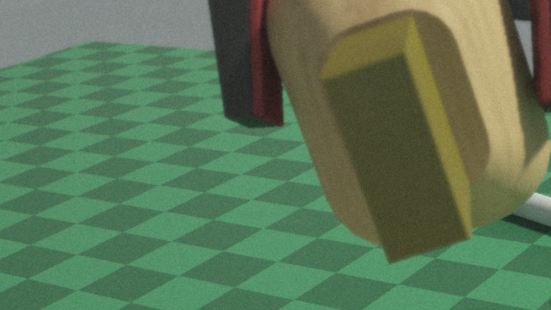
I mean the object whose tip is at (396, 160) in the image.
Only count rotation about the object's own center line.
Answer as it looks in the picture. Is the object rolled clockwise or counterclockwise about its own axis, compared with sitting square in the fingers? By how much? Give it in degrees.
counterclockwise, 16°
